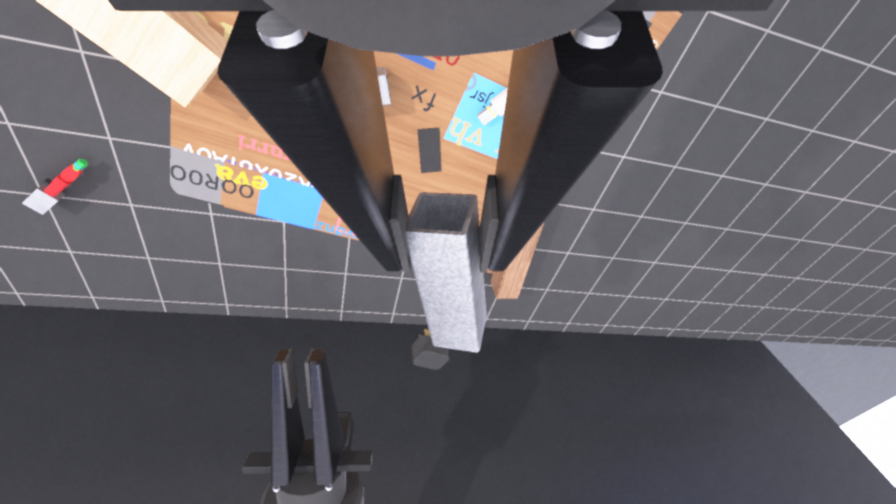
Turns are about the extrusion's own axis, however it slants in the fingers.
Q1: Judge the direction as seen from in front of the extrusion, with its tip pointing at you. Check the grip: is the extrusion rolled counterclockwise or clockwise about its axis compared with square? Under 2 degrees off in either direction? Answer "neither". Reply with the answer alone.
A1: Counterclockwise
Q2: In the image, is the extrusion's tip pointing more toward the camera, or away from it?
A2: Away
